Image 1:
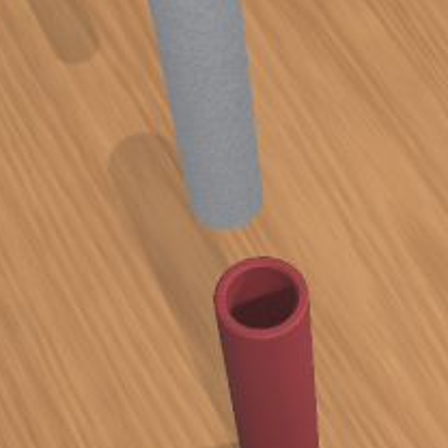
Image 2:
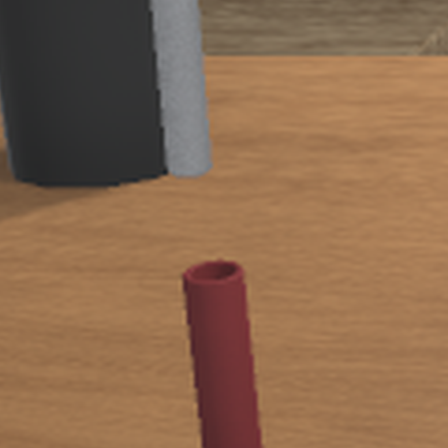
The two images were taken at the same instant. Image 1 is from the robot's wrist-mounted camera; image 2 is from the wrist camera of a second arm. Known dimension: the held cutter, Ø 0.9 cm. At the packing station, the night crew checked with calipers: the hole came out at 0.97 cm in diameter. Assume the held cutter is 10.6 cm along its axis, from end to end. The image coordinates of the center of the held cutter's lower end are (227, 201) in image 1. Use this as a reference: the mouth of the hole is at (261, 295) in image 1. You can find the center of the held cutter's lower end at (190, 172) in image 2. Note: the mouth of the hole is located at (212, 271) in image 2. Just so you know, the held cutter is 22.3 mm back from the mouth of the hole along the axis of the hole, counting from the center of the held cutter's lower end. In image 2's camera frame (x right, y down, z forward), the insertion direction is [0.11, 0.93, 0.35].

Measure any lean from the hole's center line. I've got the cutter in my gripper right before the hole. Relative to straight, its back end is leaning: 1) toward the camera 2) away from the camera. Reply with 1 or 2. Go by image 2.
1

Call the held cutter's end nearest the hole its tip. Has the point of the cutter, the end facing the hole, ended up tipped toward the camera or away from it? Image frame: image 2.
Away from it

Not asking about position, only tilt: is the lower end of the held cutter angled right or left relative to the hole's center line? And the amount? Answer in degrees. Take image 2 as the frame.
left, 1°

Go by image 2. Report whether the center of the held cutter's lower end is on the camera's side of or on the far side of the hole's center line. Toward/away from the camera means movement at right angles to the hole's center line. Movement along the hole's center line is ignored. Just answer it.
camera's side
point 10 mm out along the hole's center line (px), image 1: (256, 256)
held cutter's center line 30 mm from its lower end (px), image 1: (202, 44)
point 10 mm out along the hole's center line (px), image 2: (207, 225)
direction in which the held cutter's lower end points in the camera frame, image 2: [0.08, 0.92, 0.38]
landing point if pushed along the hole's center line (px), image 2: (201, 274)
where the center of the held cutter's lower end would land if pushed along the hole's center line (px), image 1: (240, 295)

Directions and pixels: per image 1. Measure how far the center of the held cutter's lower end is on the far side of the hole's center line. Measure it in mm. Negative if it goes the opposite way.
0.5
